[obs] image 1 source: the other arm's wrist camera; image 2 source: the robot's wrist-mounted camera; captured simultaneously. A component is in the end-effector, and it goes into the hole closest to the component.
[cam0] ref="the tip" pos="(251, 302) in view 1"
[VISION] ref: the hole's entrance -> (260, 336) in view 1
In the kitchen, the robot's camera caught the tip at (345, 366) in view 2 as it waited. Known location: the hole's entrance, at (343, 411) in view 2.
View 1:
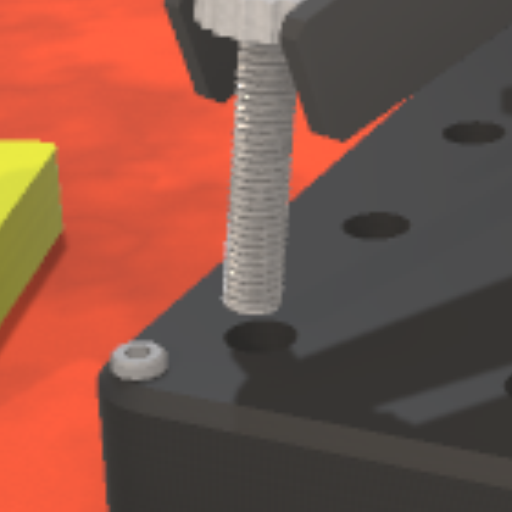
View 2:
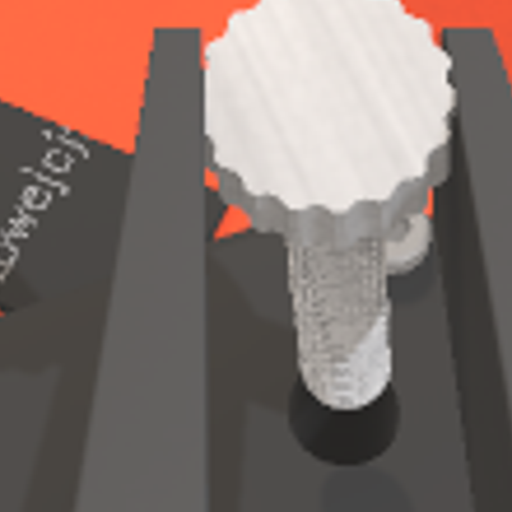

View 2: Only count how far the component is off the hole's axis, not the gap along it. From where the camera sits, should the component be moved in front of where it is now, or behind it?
in front

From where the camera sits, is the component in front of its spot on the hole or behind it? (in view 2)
behind

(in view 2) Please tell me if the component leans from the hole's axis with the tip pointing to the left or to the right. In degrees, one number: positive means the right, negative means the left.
4

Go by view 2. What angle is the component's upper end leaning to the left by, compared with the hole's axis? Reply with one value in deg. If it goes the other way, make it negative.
4

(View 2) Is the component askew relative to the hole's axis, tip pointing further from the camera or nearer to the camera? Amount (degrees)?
further, 5°

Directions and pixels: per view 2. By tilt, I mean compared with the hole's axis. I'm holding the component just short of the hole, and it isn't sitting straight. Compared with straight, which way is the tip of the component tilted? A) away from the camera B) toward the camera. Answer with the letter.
A
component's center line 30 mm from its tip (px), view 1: (271, 18)
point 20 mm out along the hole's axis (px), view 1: (251, 153)
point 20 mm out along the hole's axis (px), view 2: (358, 247)
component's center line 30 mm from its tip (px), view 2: (327, 130)
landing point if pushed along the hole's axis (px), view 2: (343, 398)
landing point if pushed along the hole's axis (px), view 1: (253, 339)

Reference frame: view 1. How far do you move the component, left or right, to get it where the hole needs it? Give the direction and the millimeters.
1 mm right

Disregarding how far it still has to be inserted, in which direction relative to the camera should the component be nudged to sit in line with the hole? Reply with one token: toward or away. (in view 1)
away
